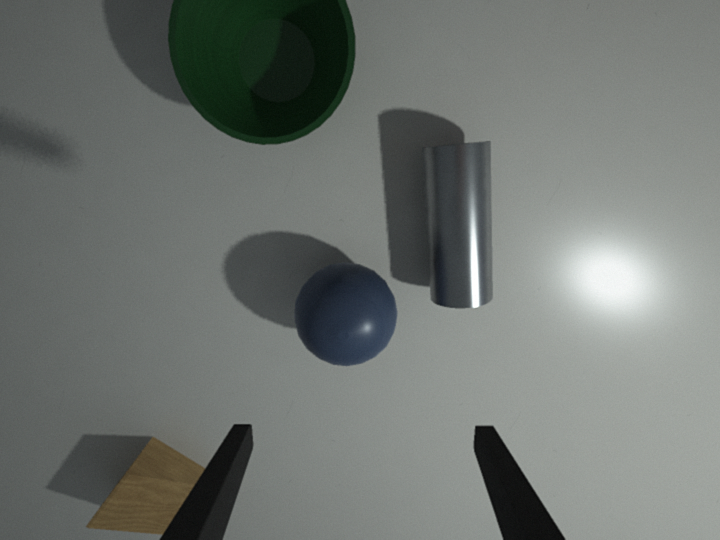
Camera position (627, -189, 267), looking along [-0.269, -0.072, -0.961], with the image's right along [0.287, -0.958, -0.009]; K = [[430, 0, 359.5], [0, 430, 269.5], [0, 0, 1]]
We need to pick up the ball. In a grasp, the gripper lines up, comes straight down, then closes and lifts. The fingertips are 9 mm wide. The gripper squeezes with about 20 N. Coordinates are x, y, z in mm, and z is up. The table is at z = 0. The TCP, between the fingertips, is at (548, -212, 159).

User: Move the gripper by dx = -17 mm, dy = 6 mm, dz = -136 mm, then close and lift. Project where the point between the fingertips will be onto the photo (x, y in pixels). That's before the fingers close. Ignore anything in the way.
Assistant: (346, 310)

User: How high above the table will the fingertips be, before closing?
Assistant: 23 mm

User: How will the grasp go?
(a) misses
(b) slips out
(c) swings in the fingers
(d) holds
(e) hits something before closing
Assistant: d
